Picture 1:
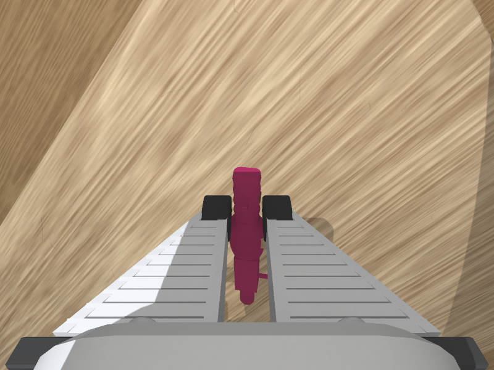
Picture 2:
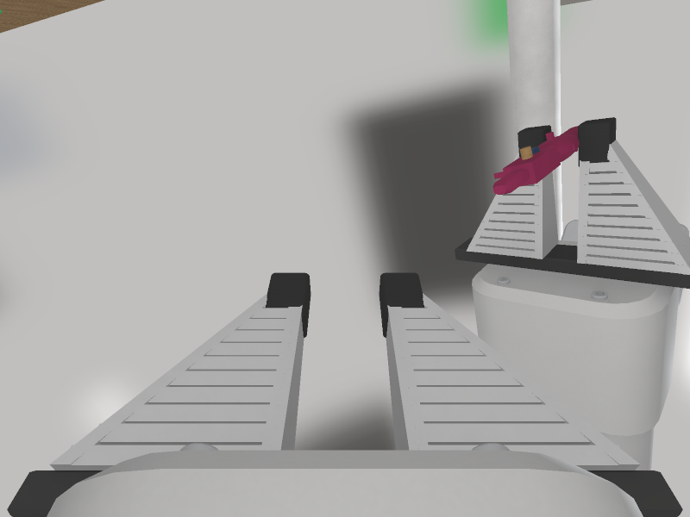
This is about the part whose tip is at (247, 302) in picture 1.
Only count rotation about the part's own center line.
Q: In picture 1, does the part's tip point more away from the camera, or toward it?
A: away
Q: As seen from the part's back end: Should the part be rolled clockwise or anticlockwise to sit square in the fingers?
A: anticlockwise
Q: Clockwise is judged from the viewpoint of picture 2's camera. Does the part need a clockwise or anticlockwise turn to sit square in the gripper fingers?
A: clockwise
